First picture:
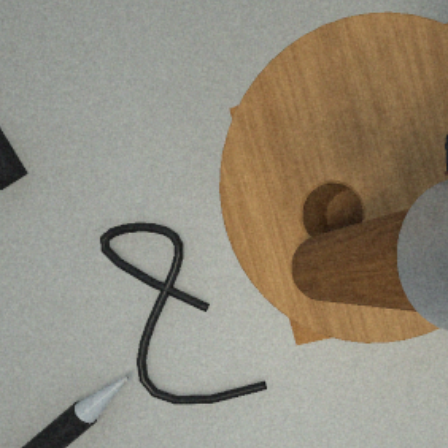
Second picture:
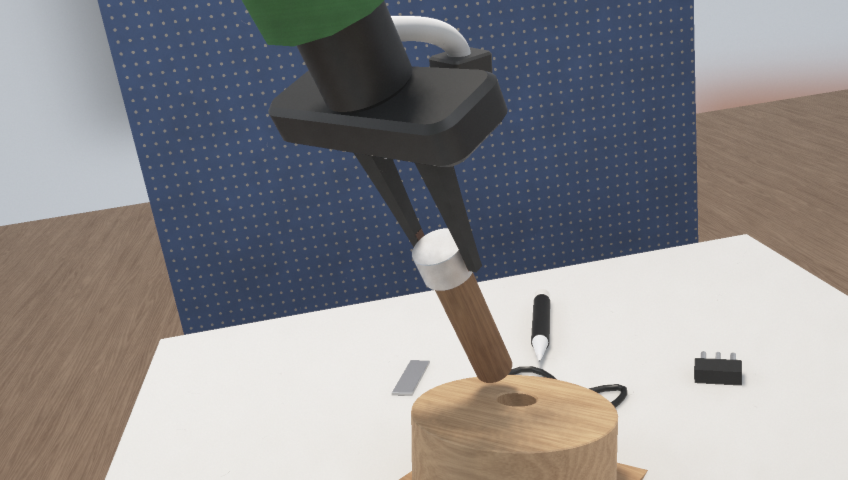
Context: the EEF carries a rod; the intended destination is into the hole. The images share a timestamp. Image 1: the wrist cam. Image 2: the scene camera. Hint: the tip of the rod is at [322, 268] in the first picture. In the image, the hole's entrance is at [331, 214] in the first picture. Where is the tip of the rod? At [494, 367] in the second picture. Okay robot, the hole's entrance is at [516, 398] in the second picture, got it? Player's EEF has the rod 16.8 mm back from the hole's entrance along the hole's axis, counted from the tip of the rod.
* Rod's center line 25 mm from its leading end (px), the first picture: [345, 266]
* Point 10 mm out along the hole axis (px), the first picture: [326, 214]
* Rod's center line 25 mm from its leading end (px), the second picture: [483, 344]
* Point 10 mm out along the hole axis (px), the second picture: [516, 384]
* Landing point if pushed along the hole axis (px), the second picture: [493, 390]
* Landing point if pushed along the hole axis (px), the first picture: [331, 264]
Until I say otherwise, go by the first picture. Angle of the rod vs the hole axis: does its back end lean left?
No
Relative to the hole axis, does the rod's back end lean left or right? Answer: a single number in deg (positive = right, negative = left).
+33
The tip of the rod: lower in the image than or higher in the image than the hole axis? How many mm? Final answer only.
22 mm lower
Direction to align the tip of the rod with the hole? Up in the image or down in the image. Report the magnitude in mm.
22 mm up
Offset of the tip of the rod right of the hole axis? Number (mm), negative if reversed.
0
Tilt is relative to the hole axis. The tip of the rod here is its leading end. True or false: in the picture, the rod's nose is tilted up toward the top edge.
False
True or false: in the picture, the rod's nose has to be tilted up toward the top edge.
True
